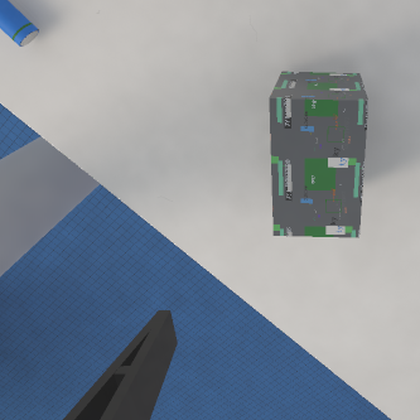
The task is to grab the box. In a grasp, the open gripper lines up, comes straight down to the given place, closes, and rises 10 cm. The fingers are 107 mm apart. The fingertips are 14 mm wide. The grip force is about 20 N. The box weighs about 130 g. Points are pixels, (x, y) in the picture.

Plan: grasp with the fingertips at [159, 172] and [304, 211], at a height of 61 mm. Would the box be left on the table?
Yes
